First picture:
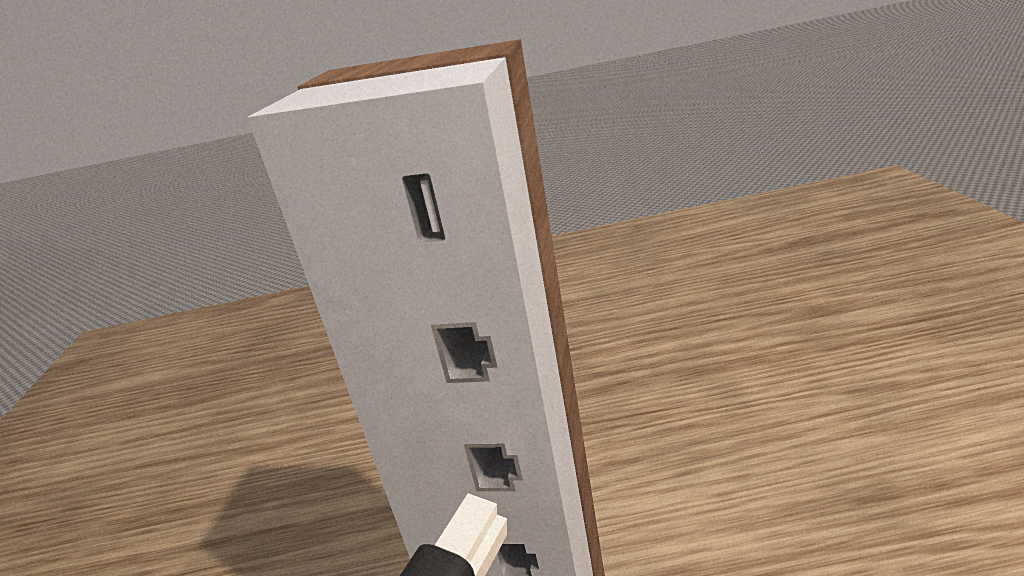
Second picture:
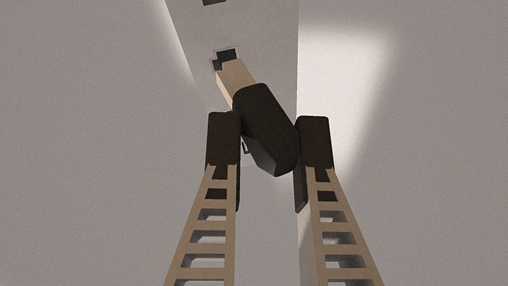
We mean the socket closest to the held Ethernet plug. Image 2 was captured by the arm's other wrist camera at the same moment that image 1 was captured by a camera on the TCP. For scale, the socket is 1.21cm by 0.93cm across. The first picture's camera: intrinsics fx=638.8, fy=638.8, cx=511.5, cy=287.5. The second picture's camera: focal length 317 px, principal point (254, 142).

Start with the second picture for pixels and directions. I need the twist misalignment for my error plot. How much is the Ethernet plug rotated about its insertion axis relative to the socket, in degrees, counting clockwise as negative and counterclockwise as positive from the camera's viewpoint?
-10°

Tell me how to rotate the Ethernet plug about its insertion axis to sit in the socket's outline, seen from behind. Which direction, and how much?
Counterclockwise, 10 degrees

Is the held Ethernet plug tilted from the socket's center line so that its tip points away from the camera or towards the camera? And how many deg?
1° towards

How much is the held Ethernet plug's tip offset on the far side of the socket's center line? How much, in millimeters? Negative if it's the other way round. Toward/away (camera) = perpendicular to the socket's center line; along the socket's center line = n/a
-4

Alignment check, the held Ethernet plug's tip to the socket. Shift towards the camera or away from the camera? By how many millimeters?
4 mm away

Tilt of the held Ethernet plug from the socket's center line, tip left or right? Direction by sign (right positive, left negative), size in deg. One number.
-15

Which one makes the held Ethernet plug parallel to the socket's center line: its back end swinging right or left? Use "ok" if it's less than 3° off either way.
Left
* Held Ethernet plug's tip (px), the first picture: (483, 516)
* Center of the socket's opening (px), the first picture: (490, 467)
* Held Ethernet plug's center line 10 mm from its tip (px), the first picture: (461, 555)
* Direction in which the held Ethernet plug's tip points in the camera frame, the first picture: [0.41, -0.47, 0.78]
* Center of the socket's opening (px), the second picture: (228, 62)
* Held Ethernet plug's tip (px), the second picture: (230, 72)
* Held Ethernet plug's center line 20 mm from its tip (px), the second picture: (255, 113)
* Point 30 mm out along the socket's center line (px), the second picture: (240, 125)
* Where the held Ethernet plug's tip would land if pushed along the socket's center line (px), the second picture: (227, 54)
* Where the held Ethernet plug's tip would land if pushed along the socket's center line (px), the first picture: (492, 481)
